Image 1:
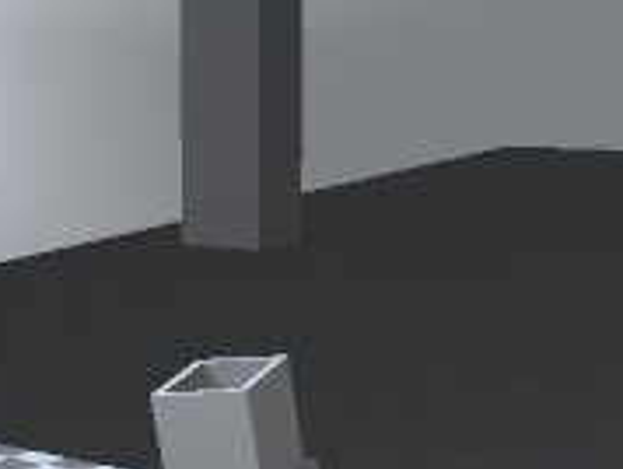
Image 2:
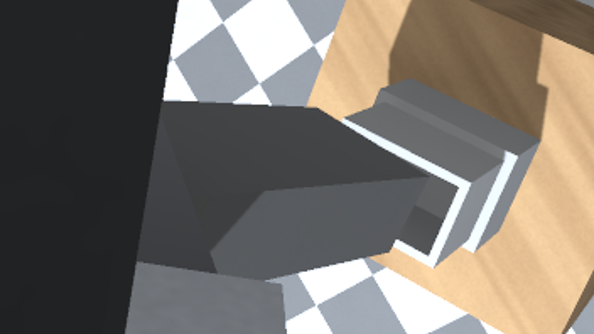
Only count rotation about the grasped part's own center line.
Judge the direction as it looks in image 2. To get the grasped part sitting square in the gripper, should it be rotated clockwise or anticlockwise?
Anticlockwise
